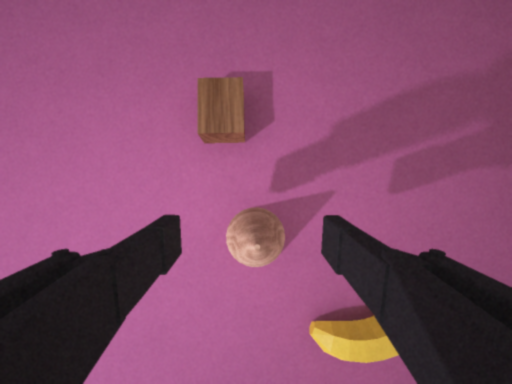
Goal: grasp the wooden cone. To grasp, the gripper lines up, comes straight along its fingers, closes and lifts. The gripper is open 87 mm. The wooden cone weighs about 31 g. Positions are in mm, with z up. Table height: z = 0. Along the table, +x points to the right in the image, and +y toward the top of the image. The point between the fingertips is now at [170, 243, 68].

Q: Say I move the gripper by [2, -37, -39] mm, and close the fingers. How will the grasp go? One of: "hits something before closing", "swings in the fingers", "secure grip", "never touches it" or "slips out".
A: never touches it

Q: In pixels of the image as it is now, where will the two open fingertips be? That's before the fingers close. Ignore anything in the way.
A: [198, 277] and [308, 276]

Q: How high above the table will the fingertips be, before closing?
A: 28 mm

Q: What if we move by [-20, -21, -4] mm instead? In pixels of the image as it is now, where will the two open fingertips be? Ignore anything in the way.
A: [149, 268] and [288, 268]

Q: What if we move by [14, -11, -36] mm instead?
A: [214, 244] and [324, 244]

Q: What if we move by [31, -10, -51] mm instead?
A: [237, 240] and [337, 240]

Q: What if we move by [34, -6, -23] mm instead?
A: [239, 239] and [358, 239]

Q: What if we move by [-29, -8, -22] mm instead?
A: [150, 242] and [271, 242]

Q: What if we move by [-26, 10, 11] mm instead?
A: [129, 218] and [282, 218]
